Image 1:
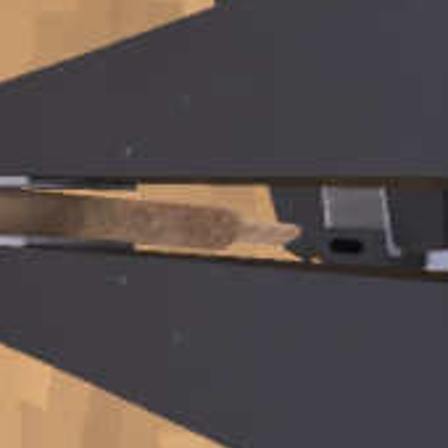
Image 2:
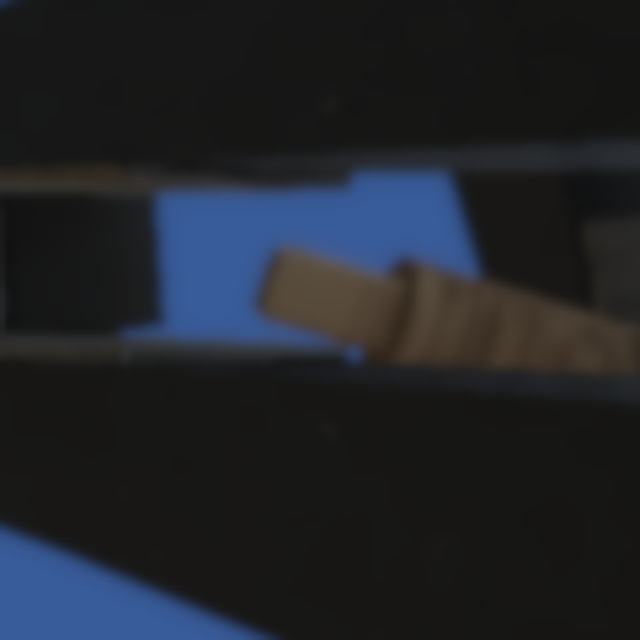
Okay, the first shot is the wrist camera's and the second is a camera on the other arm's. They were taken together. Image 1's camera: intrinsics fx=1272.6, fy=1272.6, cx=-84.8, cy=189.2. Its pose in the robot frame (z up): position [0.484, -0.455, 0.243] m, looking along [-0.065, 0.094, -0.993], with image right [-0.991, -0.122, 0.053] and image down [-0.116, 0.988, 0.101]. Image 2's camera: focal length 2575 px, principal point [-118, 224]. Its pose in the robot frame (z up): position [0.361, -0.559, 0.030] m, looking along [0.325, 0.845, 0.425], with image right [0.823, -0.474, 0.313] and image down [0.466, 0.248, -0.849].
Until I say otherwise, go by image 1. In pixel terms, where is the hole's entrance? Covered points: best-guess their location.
[346, 246]

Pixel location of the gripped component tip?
[290, 235]

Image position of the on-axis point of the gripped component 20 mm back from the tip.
[136, 222]

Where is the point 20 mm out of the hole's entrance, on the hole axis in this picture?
[226, 241]

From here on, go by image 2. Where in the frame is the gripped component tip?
[267, 279]

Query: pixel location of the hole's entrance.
[137, 262]

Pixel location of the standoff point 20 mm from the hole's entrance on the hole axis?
[407, 262]

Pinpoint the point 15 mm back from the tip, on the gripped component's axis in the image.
[466, 340]

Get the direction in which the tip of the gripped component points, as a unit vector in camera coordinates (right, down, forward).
[-0.87, -0.25, -0.42]

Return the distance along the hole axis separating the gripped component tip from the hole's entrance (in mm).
8.4 mm

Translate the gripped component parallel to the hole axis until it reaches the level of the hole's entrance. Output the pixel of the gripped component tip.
[148, 280]

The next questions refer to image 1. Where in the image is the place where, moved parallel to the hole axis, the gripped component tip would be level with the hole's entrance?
[339, 237]

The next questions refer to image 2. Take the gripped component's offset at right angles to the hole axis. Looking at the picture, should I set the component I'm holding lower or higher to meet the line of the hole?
higher

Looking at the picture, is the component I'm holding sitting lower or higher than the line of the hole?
lower

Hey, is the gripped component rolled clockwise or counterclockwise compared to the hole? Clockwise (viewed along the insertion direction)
Counterclockwise

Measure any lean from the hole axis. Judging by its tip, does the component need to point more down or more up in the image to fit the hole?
down

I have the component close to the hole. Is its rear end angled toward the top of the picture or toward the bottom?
Bottom

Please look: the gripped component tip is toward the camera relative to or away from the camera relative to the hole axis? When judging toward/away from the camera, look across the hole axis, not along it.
Toward

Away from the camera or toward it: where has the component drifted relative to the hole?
Toward it

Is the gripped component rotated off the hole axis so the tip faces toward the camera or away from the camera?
Away

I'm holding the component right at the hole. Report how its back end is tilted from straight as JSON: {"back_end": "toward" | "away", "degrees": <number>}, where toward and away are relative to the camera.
{"back_end": "toward", "degrees": 3.2}

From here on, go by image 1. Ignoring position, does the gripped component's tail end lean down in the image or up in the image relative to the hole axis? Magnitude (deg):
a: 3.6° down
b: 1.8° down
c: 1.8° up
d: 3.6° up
c

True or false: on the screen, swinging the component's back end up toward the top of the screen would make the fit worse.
True
